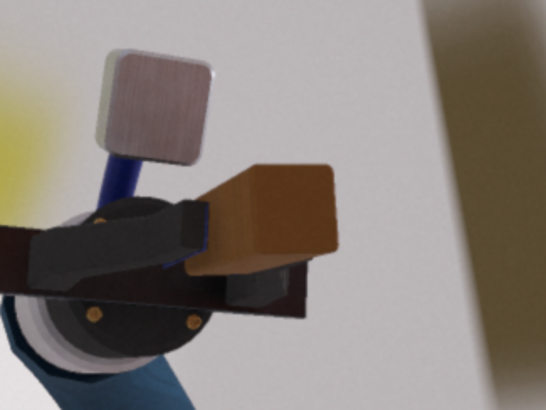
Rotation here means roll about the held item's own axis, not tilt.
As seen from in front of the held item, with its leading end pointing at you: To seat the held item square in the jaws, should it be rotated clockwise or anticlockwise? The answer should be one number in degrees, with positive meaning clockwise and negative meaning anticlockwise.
7

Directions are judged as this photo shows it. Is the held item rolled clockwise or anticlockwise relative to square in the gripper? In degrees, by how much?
7° anticlockwise

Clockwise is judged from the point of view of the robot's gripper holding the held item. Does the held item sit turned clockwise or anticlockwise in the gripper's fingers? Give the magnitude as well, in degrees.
7° clockwise
